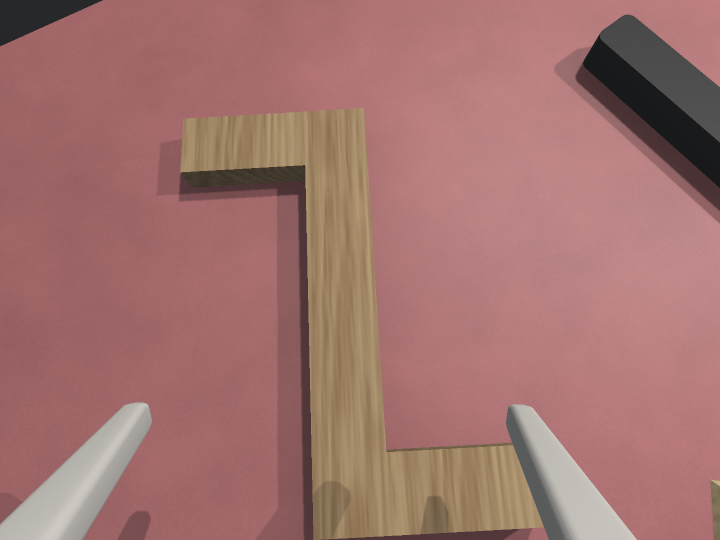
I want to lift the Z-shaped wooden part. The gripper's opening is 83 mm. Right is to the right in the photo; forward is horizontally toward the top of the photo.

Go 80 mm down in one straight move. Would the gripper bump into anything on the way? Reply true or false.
true
